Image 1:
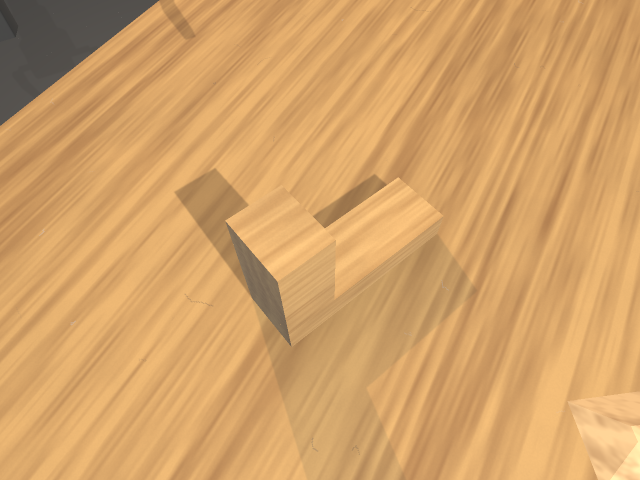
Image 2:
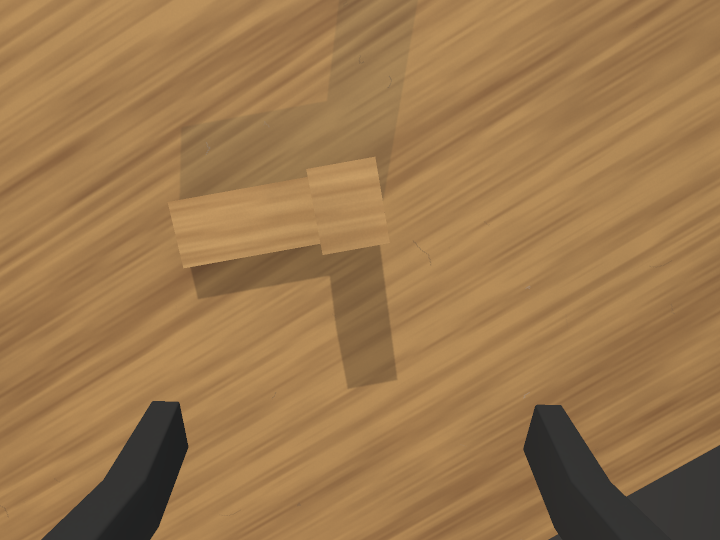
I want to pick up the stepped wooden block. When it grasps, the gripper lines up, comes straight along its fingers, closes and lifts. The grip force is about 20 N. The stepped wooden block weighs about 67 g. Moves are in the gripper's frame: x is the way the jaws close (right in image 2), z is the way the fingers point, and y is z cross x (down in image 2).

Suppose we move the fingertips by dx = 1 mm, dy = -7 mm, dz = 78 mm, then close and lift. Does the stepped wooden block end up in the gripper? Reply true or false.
false

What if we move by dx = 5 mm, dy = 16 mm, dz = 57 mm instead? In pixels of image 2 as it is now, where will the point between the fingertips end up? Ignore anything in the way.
[367, 345]

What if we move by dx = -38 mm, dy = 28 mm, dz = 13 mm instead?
[237, 456]

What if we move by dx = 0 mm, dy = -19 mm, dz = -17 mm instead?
[363, 426]

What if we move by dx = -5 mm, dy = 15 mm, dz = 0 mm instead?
[340, 464]

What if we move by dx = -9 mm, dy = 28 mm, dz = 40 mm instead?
[329, 398]

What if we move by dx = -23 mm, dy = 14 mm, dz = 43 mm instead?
[292, 364]

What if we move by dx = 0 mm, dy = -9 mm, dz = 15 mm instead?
[358, 365]
